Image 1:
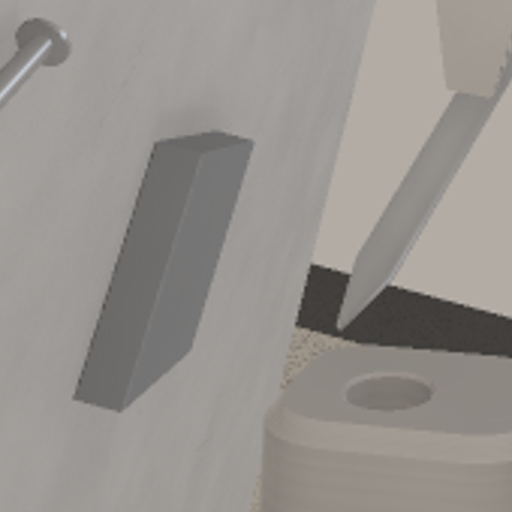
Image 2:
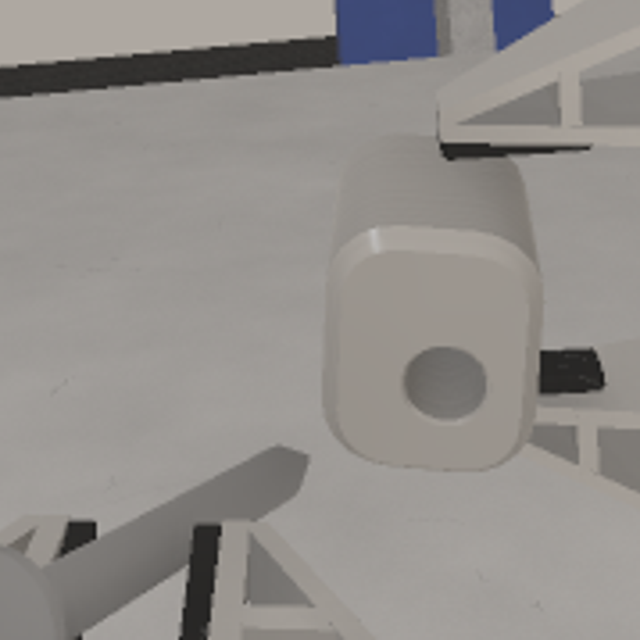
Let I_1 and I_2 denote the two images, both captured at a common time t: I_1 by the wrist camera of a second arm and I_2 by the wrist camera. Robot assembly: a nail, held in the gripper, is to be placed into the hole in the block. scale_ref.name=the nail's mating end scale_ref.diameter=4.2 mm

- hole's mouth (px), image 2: (445,386)
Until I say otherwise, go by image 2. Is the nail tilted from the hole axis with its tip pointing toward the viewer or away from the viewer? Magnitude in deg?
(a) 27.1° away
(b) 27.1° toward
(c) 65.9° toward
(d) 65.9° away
a
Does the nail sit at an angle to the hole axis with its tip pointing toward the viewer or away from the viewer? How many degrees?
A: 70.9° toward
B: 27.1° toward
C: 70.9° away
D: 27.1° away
D
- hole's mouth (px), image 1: (388,390)
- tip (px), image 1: (338,328)
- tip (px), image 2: (306,457)
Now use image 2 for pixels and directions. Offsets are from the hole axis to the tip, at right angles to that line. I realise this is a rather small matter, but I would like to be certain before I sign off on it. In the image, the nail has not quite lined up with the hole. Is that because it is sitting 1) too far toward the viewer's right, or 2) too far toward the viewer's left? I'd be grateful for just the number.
2
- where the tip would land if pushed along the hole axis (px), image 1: (338,331)
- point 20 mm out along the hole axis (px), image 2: (453,574)
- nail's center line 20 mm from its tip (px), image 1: (449,143)
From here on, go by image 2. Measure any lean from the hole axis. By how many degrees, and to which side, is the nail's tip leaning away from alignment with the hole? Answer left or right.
17.4 degrees, right
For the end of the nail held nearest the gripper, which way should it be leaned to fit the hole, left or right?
right
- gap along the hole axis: 0 mm
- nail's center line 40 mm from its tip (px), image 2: (67,597)
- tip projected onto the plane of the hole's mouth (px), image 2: (306,455)
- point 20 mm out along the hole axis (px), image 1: (399,147)
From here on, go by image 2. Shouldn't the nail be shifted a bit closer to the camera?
Yes
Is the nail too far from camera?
Yes
